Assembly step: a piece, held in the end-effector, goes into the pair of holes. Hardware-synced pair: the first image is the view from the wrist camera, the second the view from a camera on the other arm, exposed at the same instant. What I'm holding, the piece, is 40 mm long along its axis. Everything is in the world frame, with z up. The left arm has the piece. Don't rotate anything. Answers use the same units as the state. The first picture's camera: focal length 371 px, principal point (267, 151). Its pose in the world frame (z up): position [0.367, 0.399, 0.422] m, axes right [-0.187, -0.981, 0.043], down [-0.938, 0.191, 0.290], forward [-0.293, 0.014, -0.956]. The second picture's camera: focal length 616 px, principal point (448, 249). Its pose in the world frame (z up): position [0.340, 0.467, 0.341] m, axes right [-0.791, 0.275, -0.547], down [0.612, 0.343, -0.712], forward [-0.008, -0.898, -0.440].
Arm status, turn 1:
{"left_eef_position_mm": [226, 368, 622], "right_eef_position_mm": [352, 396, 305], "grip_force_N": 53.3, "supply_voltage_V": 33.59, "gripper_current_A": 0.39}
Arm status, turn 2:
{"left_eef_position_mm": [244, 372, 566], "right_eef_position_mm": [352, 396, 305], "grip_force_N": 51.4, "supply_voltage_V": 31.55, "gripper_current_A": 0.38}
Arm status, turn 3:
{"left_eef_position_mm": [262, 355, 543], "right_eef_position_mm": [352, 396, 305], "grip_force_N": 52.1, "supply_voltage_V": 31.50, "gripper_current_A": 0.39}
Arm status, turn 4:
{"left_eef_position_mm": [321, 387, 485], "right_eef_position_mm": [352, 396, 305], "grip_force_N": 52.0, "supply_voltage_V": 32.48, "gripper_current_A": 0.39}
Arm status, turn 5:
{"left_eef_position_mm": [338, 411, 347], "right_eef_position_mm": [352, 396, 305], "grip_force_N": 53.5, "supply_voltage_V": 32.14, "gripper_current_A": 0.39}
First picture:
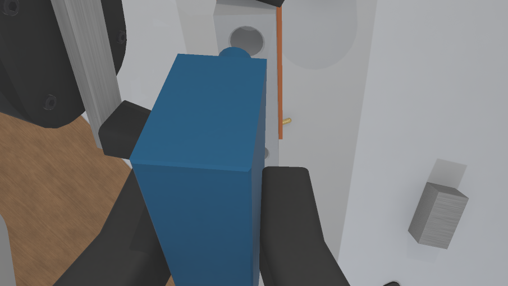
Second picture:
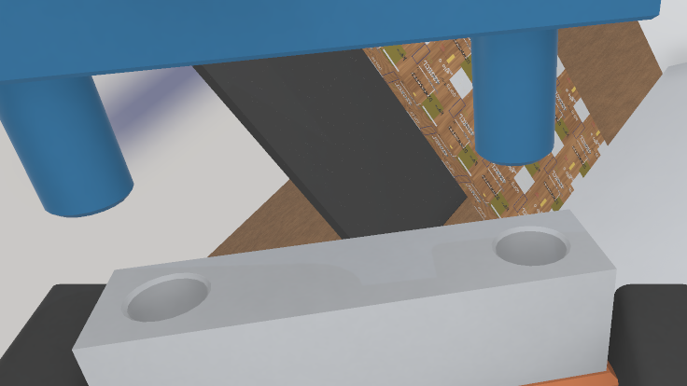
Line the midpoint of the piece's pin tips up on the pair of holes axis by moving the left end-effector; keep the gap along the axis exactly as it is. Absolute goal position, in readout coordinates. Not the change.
[335, 409, 346]
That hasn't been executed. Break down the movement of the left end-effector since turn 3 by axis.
[76, 56, -196]
